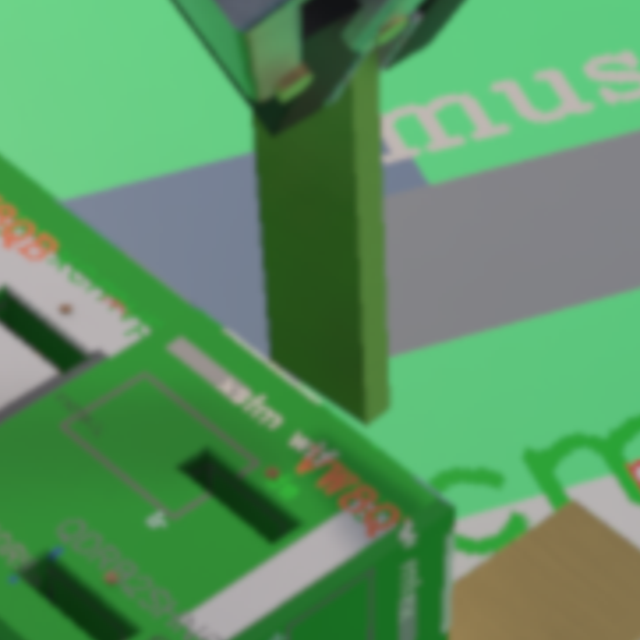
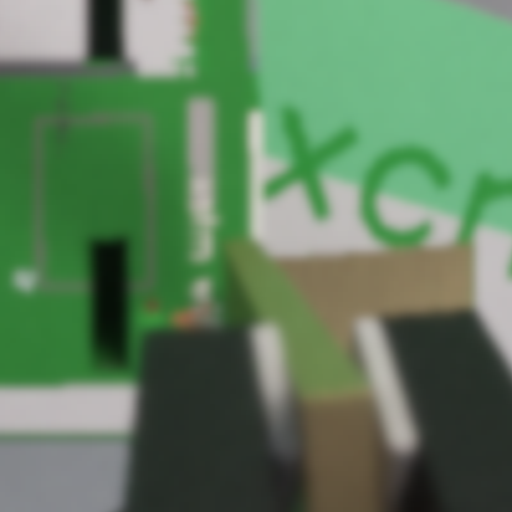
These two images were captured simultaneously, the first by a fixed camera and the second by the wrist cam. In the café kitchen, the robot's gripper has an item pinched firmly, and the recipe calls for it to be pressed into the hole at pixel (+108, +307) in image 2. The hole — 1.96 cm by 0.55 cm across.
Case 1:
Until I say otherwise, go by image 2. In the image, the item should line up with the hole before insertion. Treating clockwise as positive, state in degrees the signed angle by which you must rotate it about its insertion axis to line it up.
+3.6°
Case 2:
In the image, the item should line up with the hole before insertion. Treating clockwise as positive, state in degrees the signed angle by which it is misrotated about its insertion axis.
-3.6°
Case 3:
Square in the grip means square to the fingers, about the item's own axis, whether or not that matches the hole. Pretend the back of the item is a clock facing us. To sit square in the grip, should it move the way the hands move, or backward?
It should move the way the hands move, 3.6°.
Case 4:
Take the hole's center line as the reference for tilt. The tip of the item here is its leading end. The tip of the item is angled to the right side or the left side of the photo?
It is angled to the right side.
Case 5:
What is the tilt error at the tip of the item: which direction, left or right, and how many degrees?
Right, 2.7°
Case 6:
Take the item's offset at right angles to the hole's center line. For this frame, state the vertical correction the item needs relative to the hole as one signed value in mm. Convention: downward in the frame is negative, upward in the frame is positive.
-1 mm
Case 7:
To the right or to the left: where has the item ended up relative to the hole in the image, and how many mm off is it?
To the right, 18 mm
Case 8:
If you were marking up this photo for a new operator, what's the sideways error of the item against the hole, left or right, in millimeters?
Right, 18 mm
